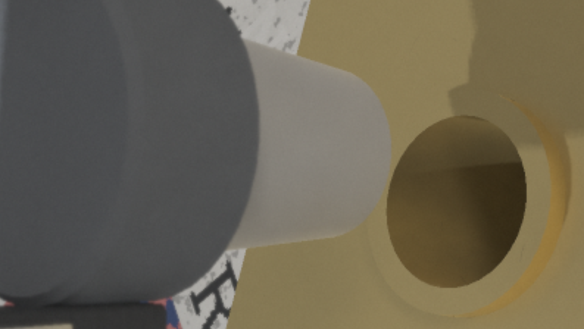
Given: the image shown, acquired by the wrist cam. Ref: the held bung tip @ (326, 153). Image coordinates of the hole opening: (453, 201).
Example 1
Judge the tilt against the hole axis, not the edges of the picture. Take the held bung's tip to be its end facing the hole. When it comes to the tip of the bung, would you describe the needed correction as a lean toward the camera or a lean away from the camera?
Toward

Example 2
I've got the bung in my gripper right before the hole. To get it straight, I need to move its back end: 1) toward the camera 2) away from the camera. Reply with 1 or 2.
2

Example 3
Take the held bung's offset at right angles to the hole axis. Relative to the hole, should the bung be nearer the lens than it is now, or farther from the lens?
Farther

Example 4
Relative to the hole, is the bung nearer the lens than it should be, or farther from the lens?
Nearer

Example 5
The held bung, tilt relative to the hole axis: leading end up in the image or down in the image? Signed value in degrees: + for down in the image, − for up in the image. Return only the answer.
-7

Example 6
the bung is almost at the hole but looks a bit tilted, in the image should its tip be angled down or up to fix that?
its tip should be angled down.

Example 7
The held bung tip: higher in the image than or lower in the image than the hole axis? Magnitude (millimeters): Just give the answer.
1.9 mm higher

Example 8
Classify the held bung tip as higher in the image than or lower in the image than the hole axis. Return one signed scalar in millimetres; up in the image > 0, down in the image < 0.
1.9
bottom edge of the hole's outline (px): (431, 285)
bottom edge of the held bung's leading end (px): (312, 235)
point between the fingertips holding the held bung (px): (131, 135)
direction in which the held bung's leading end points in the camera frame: [0.60, 0.00, 0.80]
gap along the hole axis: 28.8 mm
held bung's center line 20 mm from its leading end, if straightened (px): (201, 120)
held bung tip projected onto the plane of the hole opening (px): (464, 190)
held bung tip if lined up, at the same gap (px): (314, 166)
